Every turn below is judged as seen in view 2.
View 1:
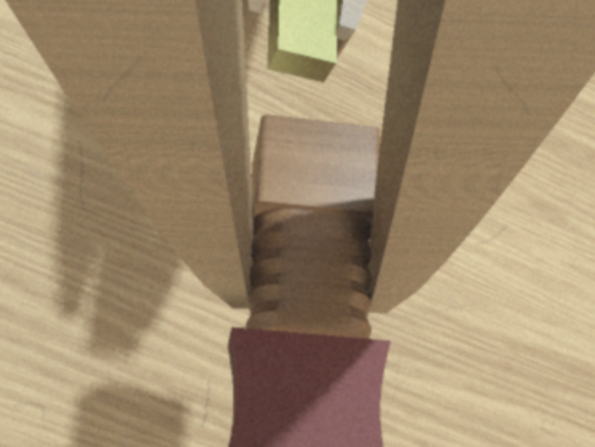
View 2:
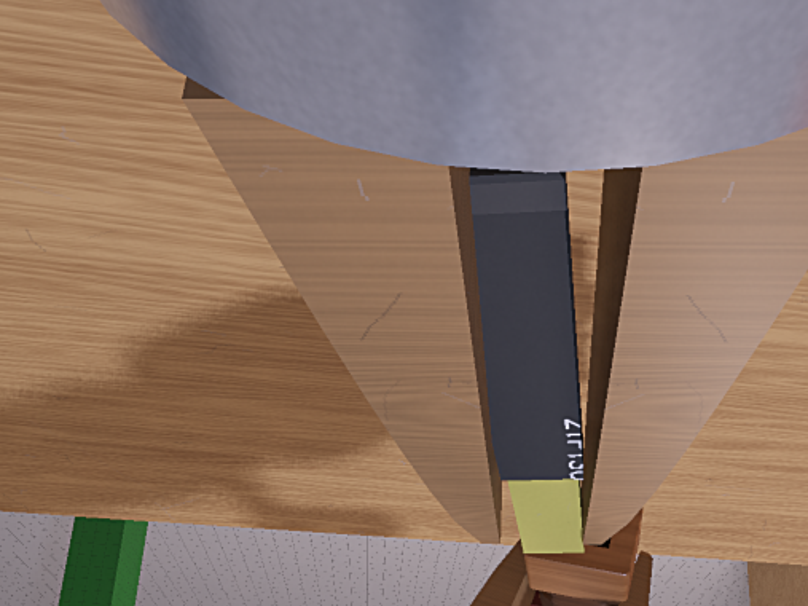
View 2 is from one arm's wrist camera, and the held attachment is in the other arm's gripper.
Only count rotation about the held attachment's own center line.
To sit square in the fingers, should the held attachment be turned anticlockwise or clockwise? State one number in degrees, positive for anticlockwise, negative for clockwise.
-8.2

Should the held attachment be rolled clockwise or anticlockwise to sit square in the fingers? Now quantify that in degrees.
clockwise, 8.2°

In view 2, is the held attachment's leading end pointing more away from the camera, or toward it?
toward
